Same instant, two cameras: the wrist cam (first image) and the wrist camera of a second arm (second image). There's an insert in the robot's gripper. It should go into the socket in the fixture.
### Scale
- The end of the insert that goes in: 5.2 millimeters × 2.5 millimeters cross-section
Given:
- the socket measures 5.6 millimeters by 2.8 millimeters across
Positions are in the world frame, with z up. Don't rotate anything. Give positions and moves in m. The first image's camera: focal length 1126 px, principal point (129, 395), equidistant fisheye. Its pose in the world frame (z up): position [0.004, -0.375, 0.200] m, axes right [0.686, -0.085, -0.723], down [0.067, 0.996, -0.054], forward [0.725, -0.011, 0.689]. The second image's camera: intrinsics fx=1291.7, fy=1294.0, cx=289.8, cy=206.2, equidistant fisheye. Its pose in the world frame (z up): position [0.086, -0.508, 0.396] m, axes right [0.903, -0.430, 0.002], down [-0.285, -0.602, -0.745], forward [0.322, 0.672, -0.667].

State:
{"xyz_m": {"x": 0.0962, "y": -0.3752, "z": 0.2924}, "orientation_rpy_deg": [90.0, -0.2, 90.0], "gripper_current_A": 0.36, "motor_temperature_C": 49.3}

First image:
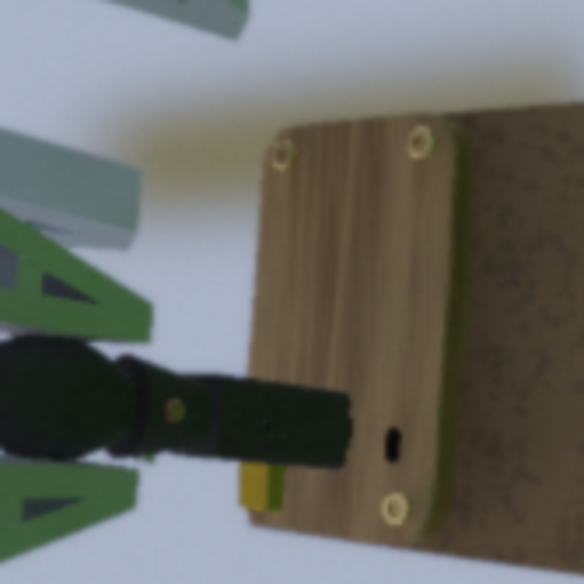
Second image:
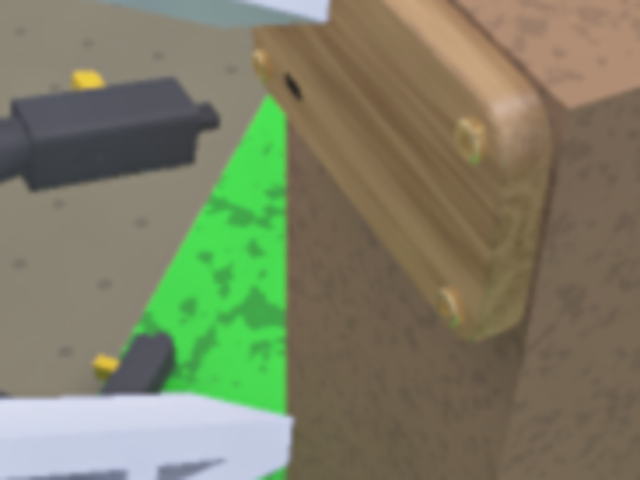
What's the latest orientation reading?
[90.0, -0.2, 90.0]
